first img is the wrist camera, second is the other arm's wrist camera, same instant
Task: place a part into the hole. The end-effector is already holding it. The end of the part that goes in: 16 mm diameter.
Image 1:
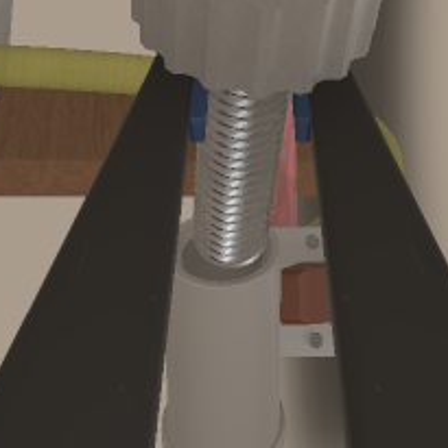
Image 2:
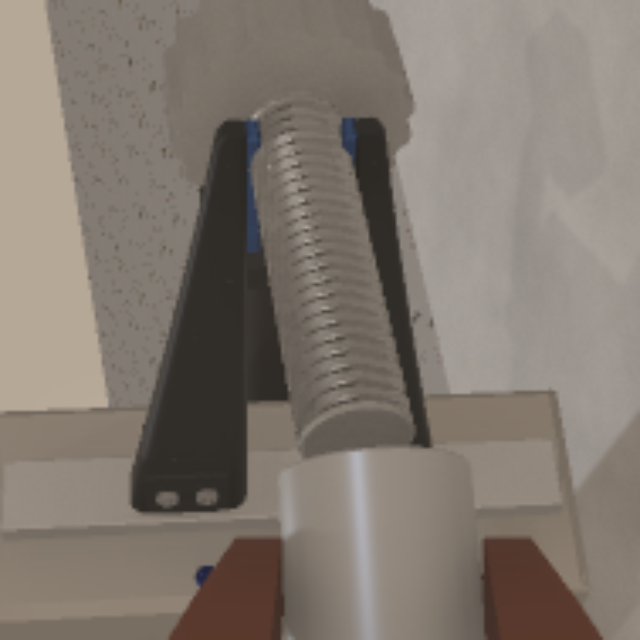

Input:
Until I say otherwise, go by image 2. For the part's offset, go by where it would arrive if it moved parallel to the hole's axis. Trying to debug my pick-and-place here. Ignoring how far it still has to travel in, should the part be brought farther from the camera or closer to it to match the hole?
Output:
Closer
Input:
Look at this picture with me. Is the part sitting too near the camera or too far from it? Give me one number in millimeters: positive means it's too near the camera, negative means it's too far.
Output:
-2 mm
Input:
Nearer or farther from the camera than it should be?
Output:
farther
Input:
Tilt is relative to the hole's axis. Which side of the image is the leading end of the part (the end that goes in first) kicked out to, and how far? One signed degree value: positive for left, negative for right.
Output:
-6.4°
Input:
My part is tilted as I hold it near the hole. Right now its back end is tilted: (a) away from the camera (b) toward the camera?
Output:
a
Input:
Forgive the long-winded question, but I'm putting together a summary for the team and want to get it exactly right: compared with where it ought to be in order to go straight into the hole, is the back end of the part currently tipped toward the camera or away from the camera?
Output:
Away
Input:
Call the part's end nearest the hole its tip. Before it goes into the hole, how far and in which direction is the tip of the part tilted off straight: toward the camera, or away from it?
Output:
20.5° toward the camera
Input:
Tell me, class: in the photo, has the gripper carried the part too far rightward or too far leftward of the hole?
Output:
It has carried it too far leftward.
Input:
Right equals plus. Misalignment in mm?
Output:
-2 mm
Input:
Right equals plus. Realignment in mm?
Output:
2 mm
